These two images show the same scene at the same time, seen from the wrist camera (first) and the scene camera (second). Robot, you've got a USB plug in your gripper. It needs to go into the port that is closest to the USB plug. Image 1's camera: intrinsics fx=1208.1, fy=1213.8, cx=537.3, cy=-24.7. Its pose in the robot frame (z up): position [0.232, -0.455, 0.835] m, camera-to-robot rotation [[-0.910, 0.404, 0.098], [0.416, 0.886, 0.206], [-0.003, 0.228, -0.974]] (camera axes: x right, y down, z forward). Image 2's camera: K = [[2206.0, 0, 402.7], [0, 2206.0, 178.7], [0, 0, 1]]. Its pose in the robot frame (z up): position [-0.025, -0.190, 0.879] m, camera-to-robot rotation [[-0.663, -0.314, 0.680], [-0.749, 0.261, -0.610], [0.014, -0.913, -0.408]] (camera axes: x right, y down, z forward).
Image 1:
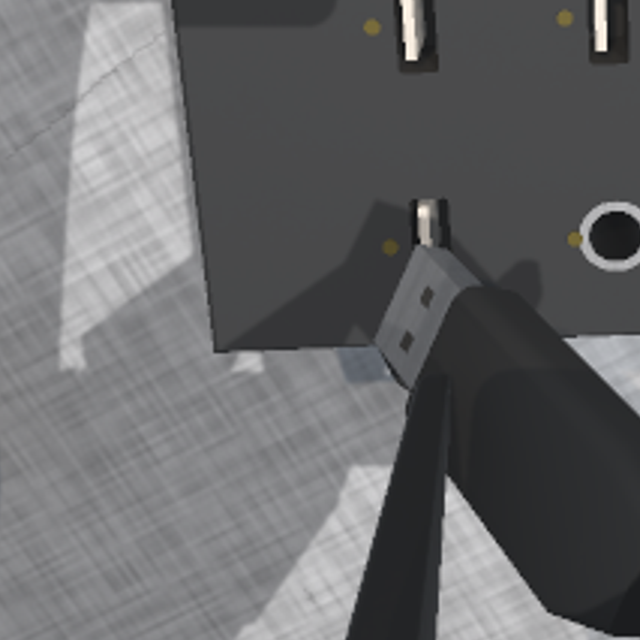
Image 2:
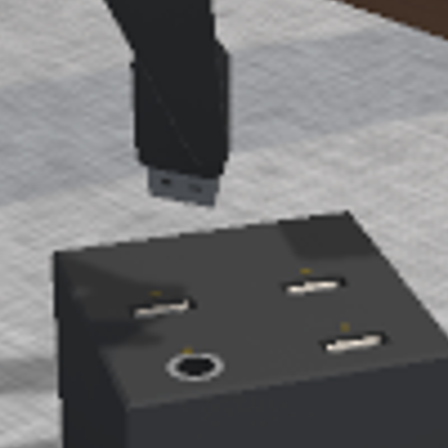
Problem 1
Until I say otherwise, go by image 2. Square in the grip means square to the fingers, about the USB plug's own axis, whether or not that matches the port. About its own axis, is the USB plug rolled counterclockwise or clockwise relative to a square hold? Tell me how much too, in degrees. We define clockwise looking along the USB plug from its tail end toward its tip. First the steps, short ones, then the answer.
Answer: Across its tip, its midline runs from (151, 186) to (216, 199)
Square in the fingers, that would run from (151, 200) to (216, 185)
So it's rolled about 30° clockwise
Answer: clockwise, 30°
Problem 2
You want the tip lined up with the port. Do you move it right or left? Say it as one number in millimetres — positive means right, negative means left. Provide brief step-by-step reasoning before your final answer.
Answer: Tip at (184, 192), port at (162, 307)
Gap along the axis ≈ 22.4 mm
Pushed straight in, it lands at (187, 303)
Its miss has a component of 25.5 px right
Scale that way ≈ 5.46 px/mm
Offset = 25.5 / 5.46 = 4.7 mm
Answer: -4.7
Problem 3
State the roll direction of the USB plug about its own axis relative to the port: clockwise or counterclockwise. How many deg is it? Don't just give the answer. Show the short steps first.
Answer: Across its tip, its midline runs from (151, 186) to (216, 199)
Matched to the port, that would run from (151, 200) to (216, 185)
So it's rolled about 30° clockwise
Answer: clockwise, 30°
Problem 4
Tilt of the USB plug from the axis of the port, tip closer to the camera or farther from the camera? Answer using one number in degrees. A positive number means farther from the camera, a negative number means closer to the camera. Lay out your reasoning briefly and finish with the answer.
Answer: If it were straight, the USB plug would be seen about 66° from end-on
It's seen about 34° from end-on
Its tail end leans 66 - 34 = 32° closer to the camera, so its tip points farther from the camera
Answer: +32
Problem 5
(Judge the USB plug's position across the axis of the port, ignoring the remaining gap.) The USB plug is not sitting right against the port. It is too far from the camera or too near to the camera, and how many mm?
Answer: Too far from the camera, by 1.1 mm.
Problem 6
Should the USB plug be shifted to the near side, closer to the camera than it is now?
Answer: Yes
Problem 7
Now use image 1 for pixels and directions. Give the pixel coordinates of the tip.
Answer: (411, 294)
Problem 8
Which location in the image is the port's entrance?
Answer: (431, 244)
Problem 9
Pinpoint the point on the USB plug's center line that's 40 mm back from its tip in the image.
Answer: (618, 537)
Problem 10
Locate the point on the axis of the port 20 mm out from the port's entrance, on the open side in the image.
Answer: (416, 323)
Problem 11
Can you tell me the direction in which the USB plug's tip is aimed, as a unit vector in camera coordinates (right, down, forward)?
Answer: [-0.52, -0.29, 0.81]
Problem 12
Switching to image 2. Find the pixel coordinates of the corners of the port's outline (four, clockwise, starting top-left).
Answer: (125, 305), (191, 296), (198, 308), (131, 318)
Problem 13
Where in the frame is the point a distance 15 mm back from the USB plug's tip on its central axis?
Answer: (183, 145)
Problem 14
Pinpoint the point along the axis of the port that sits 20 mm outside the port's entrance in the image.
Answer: (158, 208)
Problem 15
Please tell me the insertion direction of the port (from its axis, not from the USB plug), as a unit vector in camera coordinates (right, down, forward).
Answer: [-0.01, 0.91, 0.41]
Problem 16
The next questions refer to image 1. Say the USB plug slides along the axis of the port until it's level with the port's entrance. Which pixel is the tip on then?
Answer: (429, 209)
